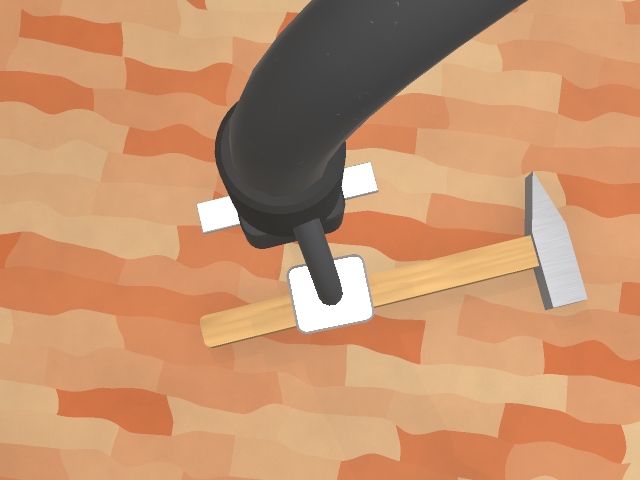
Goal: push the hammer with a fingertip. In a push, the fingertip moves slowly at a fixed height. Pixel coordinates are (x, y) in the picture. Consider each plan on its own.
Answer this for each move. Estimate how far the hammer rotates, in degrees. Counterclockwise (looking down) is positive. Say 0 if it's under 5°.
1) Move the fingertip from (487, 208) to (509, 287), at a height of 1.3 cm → 31
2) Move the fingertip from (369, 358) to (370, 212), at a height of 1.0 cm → -33
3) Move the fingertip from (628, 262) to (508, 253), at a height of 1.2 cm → 0
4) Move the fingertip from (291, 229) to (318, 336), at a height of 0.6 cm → 13
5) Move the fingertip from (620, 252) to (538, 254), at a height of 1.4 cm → 0
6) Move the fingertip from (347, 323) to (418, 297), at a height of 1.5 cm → 0
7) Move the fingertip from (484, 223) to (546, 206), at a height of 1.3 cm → -19
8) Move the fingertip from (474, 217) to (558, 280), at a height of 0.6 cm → 0
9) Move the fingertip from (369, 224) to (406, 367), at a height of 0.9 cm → 34
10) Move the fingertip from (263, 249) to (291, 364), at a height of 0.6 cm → 16
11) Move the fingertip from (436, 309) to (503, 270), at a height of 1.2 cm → -10
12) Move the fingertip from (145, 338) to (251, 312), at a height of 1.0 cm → 0
